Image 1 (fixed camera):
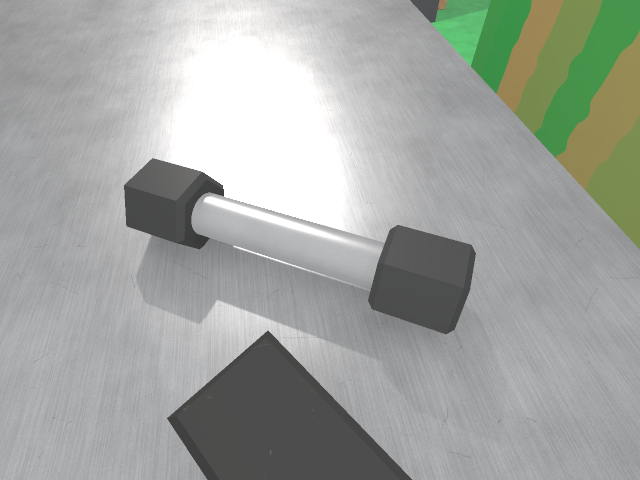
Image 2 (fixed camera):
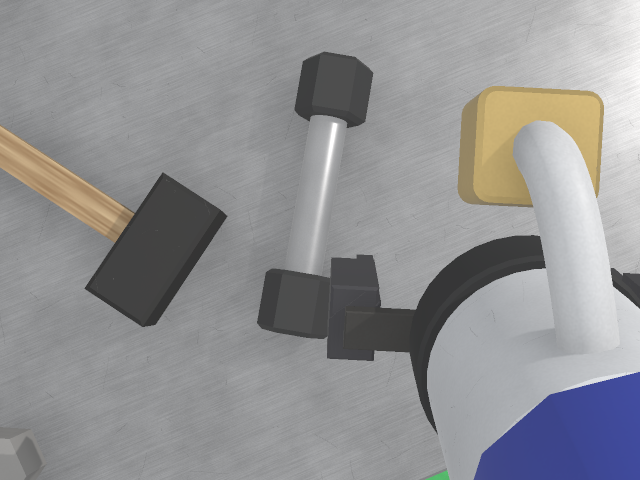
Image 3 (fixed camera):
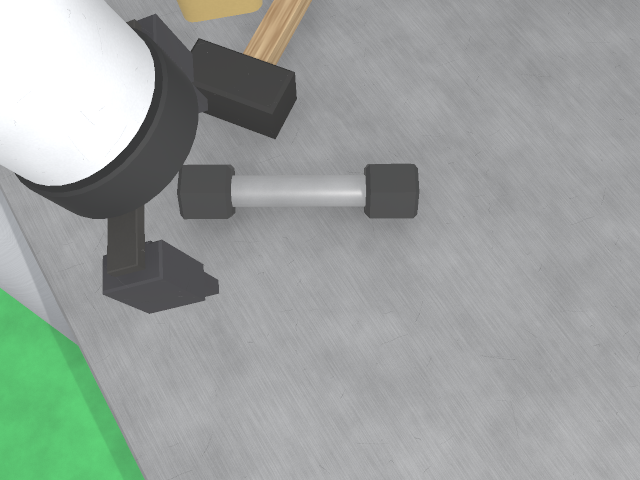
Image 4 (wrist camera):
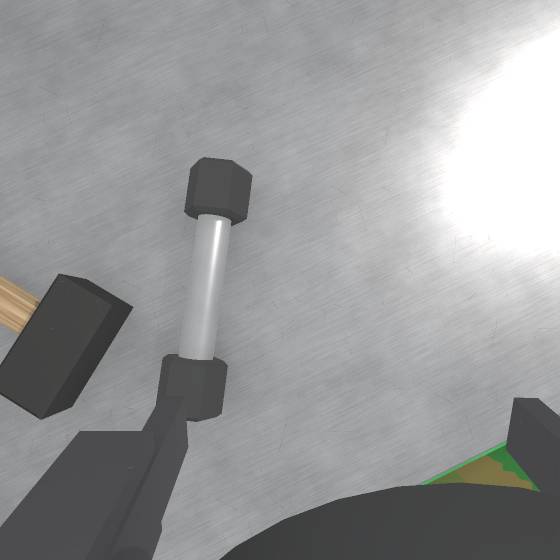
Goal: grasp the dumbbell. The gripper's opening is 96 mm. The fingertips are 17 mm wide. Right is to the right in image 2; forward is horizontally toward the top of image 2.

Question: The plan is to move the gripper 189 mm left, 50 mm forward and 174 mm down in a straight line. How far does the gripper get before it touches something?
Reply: About 226 mm
